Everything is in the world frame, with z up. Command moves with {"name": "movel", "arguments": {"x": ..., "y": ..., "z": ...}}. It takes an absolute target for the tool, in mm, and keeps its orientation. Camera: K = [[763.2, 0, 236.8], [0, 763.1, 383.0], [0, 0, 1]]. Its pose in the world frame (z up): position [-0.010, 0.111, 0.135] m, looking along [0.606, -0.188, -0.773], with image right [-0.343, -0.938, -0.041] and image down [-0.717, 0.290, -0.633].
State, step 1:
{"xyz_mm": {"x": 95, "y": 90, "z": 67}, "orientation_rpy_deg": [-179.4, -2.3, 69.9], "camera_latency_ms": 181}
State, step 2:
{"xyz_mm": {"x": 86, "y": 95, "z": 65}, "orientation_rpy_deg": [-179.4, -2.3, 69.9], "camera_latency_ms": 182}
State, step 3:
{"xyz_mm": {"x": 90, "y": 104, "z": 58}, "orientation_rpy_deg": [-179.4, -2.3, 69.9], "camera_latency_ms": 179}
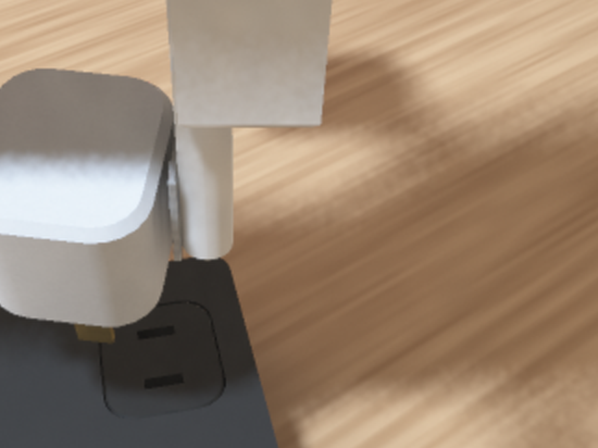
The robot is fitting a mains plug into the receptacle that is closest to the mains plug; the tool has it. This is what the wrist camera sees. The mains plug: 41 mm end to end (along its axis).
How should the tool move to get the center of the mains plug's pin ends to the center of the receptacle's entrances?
{"name": "movel", "arguments": {"x": 84, "y": 96, "z": 48}}

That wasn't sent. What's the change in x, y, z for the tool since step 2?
{"x": 4, "y": 9, "z": -7}

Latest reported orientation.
[-179.4, -2.3, 69.9]

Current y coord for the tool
104

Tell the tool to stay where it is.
{"name": "movel", "arguments": {"x": 90, "y": 104, "z": 58}}
